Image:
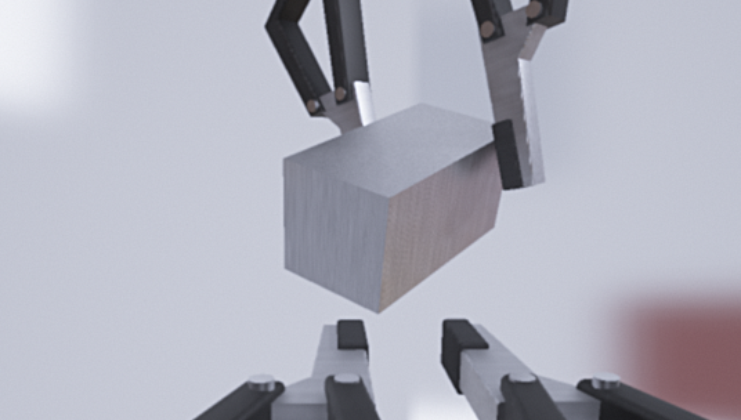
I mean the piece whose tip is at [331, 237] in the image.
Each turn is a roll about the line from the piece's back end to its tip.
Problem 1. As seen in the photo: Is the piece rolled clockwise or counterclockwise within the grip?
Clockwise

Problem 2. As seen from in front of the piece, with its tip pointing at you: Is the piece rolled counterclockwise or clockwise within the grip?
Clockwise

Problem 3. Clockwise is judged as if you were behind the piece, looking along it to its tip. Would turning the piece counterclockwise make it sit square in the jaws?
No

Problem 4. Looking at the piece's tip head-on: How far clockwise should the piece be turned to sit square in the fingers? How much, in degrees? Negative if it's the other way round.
-30
